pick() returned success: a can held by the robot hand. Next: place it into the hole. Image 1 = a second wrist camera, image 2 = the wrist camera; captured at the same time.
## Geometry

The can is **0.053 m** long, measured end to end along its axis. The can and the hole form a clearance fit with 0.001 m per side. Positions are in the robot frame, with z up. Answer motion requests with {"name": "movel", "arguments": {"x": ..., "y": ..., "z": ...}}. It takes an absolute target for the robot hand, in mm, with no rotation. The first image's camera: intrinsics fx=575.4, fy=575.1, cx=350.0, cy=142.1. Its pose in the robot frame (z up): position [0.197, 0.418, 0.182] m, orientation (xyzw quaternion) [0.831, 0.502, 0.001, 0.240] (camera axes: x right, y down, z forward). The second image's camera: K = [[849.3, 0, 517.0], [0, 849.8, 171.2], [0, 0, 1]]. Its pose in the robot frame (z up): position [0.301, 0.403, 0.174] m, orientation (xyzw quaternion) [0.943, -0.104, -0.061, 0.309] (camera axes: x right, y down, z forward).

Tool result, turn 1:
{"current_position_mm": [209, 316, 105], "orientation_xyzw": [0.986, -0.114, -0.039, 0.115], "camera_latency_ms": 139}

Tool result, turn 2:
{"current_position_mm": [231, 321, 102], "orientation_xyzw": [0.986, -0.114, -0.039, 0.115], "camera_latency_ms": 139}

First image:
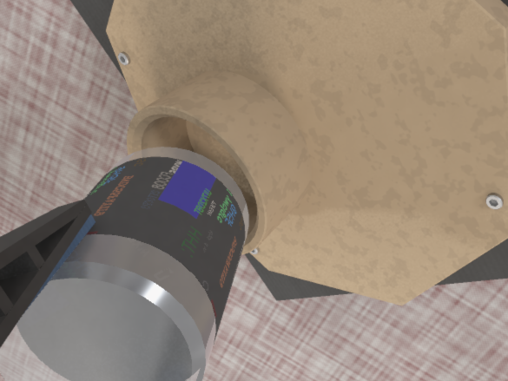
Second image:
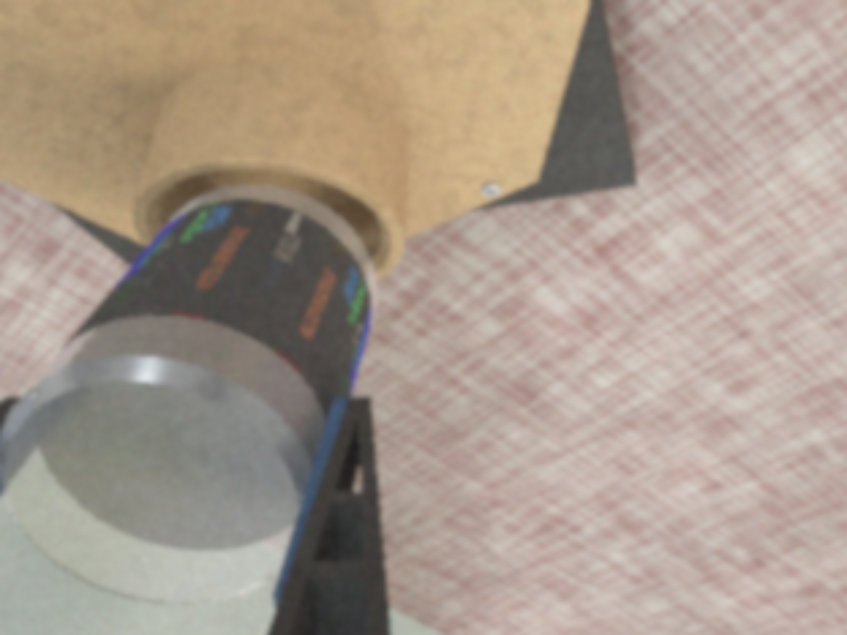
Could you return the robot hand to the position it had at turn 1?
{"name": "movel", "arguments": {"x": 209, "y": 316, "z": 105}}
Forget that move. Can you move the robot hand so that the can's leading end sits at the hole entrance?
{"name": "movel", "arguments": {"x": 229, "y": 322, "z": 91}}
